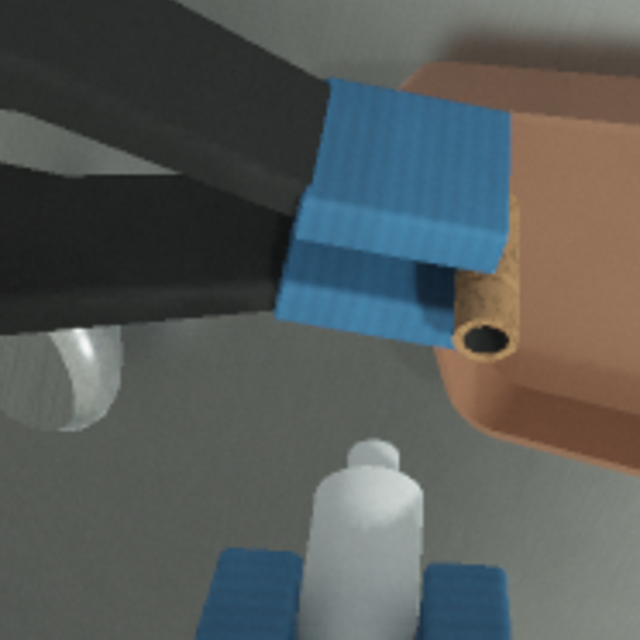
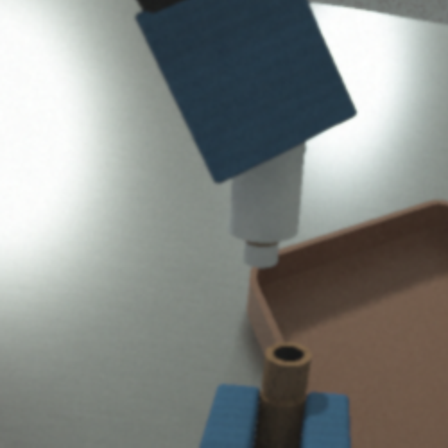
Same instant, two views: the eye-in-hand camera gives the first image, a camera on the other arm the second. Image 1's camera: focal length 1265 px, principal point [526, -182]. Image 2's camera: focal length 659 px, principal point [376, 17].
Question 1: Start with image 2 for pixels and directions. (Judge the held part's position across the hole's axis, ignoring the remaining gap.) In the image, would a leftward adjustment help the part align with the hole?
No
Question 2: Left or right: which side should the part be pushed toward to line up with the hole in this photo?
right
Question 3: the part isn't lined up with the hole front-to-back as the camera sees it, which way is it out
forward, toward the camera
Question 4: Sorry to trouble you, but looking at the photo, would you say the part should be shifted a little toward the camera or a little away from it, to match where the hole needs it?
away
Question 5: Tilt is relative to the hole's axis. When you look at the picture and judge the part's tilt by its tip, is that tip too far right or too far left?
The tip is too far right.
